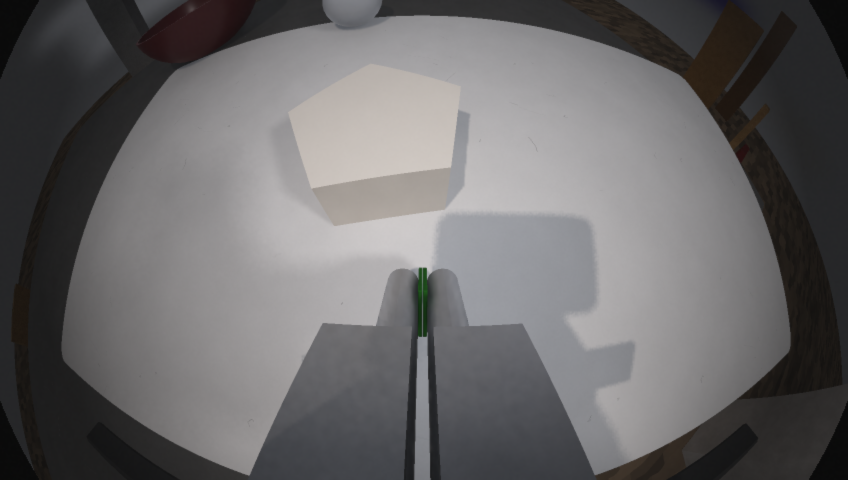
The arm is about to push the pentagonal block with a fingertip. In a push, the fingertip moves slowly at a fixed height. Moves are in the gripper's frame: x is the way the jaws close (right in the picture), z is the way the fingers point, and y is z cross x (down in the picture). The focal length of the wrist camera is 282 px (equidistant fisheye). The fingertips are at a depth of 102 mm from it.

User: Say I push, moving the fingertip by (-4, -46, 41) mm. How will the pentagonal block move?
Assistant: It slides, and turns counterclockwise by about 10° (seen from above).
